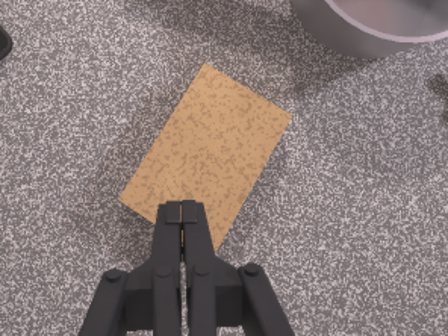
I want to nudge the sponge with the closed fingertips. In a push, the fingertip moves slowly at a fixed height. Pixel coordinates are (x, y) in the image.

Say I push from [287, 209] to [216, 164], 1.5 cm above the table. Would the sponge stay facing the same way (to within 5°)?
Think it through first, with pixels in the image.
In the image, it goes mostly left.
The center of mass is at [206, 157].
The push's line passes through the center of mass.
Pushing left, through the center of mass, slides it with almost no turn.
Answer: Yes
